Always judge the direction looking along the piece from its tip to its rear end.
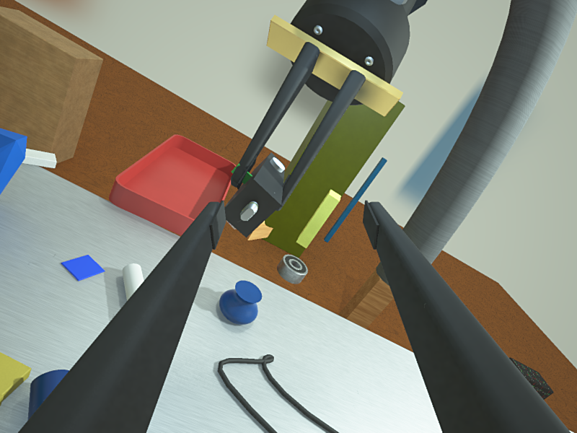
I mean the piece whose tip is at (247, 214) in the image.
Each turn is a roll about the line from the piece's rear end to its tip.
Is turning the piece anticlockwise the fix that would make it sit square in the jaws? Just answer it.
yes
